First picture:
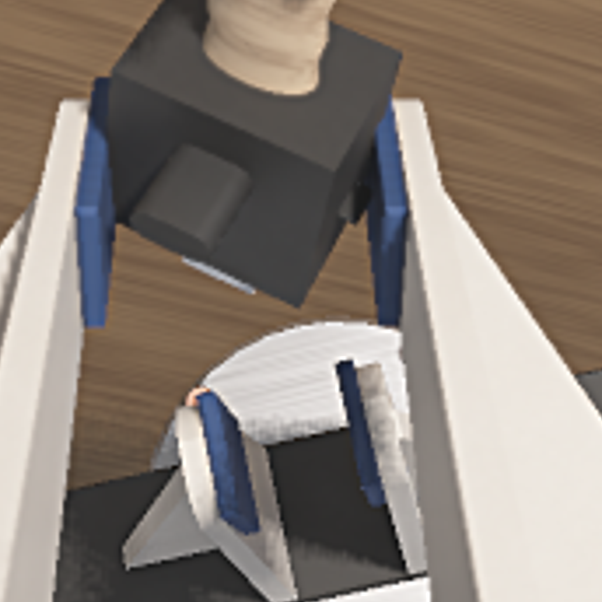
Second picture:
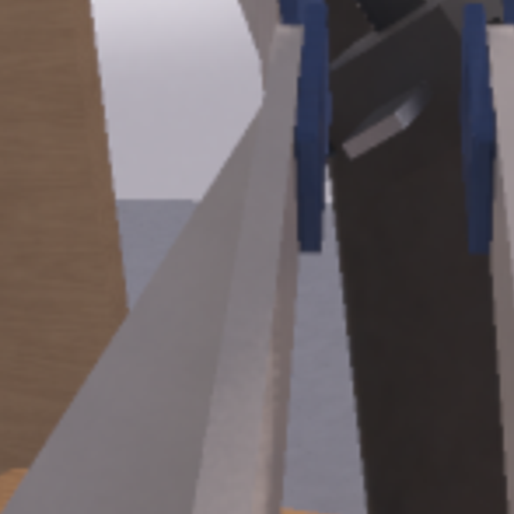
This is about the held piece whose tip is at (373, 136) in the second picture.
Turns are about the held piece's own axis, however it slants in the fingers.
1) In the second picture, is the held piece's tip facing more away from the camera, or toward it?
Toward
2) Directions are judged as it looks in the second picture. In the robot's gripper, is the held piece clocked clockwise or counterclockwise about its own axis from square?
Counterclockwise
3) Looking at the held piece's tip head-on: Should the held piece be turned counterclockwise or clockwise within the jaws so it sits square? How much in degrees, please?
Clockwise, 26°
